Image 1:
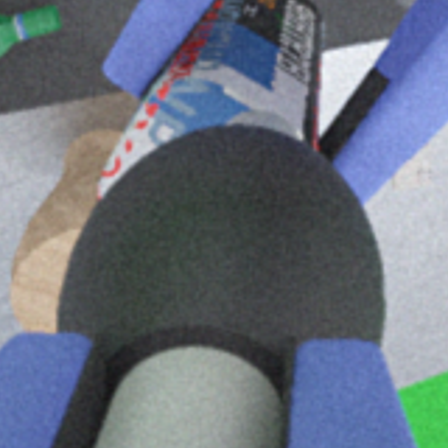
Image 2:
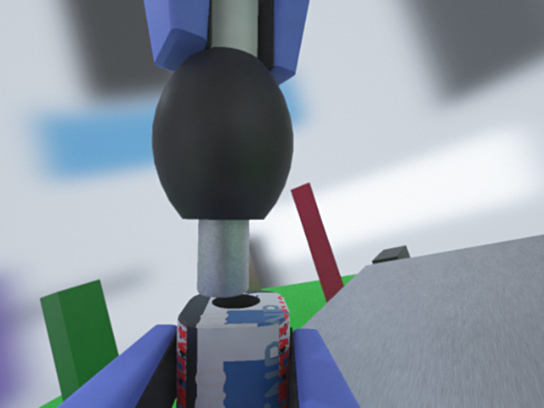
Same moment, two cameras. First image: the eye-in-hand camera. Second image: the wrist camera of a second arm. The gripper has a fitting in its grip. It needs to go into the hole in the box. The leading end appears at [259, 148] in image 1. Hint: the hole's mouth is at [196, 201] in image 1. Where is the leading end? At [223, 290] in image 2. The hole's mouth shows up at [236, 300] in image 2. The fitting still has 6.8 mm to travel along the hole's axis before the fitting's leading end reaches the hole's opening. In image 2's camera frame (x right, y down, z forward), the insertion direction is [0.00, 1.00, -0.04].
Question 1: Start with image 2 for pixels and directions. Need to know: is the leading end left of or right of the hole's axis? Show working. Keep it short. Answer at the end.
Leading end at [223, 290], hole at [236, 300]
Gap along the axis ≈ 6.8 mm
Pushed straight in, it lands at [222, 321]
Its miss has a component of 13.3 px left
Scale that way ≈ 4.1 px/mm
Offset = 13.3 / 4.1 = 3.2 mm
Answer: Left

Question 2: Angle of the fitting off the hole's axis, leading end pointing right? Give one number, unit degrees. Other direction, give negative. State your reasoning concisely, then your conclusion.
Leading end at [223, 290]
50 mm back along its center line: [226, 69]
If it were straight, that would be at [224, 68]
The difference has a component of 2.0 px right
At about 4.45 px/mm, that's 2.0 / 4.45 = 0.4 mm
Its rear end leans asin(0.4 / 50) = 0° that way
Answer: 0

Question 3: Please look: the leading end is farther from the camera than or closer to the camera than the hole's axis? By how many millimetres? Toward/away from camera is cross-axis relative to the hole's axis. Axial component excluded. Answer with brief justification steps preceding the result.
Image 2: leading end at [223, 290], hole at [236, 300]
Image 1: leading end at [259, 148], hole at [196, 201]
Let g be the gap along the axis, d the offset away from image 2's camera, and s the offset to the right in image 2
s ≈ -3.2 mm
In image 2 it looks 2.3 mm out along the axis: 0.96 g + 0.29 d + 0.01 s = 2.3
In image 1 it looks -8.6 mm out along the axis: 0.49 g + 0.86 d - 0.16 s = -8.6
Solving: g = 6.8 mm, d = -14.5 mm
Answer: Closer, 14.5 mm
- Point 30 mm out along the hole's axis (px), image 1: [153, 337]
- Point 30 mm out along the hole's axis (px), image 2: [237, 191]
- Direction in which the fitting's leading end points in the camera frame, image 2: [-0.01, 1.00, -0.04]
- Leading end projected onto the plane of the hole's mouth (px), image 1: [263, 127]

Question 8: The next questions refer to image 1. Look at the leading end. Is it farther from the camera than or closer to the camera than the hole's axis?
Closer

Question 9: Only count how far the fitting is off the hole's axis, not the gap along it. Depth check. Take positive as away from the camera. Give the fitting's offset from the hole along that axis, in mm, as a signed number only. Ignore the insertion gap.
-13.3
